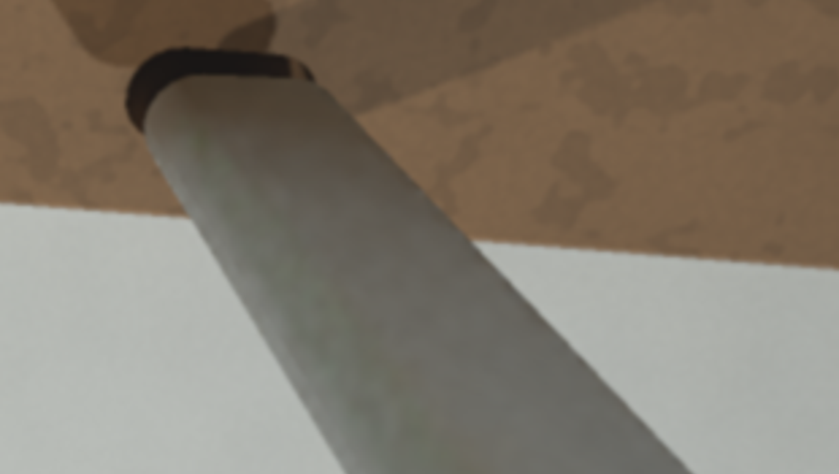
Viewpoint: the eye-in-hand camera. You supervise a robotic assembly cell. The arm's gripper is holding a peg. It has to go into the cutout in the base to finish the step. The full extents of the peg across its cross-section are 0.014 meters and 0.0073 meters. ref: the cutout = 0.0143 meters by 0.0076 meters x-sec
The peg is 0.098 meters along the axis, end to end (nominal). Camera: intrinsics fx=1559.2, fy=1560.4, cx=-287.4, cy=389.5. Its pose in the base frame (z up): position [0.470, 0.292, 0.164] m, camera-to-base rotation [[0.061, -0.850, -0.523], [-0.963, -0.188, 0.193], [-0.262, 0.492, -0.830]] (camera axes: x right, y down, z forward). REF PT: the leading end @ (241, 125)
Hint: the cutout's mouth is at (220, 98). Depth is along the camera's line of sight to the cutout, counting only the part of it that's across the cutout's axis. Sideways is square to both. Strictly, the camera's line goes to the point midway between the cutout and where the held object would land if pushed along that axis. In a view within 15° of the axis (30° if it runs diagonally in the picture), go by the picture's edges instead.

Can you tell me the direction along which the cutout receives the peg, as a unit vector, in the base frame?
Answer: [0.00, 0.21, -0.98]
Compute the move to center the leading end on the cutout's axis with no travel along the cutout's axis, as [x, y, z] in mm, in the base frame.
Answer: [0.2, 0.4, 0.1]
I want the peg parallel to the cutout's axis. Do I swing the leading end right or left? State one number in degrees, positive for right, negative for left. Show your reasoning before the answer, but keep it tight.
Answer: Leading end at (241, 125)
30 mm back along its center line: (388, 317)
If it were straight, that would be at (364, 326)
The difference has a component of 25.3 px right
At about 19.11 px/mm, that's 25.3 / 19.11 = 1.3 mm
Its tail end leans asin(1.3 / 30) = 2° that way, so its leading end points left
Answer: 2
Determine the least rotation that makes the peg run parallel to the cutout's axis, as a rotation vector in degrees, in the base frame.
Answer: [-2, -1, 0]
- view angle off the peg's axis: 27°
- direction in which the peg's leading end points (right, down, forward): [0.02, -0.51, 0.86]
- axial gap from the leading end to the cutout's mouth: 4.8 mm
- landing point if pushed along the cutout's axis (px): (226, 101)
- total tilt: 3°
